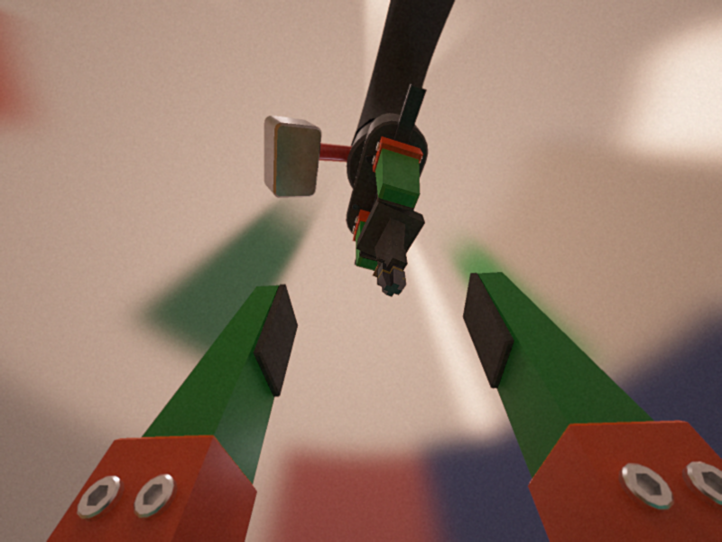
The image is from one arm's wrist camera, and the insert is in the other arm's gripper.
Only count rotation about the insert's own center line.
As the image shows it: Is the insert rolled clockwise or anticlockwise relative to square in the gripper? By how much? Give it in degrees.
Clockwise, 8°
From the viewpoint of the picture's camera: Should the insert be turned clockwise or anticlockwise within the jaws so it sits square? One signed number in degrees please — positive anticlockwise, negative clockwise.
8
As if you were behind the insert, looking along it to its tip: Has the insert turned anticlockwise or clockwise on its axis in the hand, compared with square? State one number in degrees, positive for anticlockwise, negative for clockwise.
8
